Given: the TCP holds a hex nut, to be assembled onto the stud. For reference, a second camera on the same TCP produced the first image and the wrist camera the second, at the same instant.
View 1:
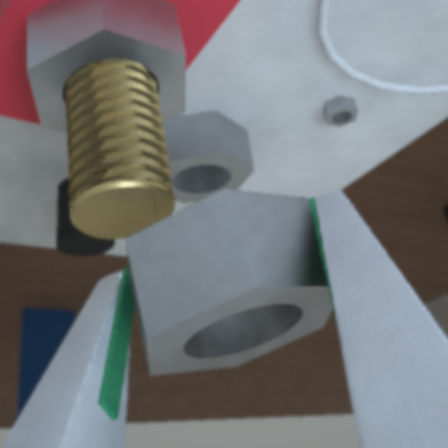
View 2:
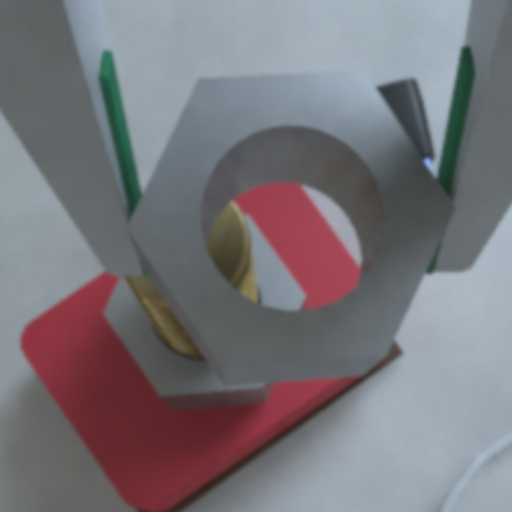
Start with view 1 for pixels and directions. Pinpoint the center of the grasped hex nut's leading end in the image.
[216, 241]

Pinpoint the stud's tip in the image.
[123, 214]

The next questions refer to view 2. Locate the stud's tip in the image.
[181, 241]

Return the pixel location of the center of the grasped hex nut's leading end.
[283, 260]

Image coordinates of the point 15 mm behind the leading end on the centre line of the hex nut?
[290, 230]

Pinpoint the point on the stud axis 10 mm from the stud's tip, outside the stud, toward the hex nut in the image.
[173, 218]

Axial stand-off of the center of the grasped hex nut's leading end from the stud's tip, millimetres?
10.6 mm

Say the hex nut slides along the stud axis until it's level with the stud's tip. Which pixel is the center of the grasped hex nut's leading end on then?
[284, 281]

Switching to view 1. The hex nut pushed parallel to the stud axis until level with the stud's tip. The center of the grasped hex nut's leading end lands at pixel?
[208, 200]

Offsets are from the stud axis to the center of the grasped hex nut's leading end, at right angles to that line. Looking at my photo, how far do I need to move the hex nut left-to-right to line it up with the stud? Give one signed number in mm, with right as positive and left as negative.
-19.1 mm

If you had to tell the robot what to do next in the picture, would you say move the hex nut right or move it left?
I'd say move it left.

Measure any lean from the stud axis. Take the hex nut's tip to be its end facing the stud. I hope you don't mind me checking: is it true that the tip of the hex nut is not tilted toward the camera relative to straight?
No

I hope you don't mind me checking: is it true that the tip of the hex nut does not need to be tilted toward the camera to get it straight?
Yes

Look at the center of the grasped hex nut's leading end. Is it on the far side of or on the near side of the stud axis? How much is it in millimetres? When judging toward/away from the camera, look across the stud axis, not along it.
0.1 mm to the far side
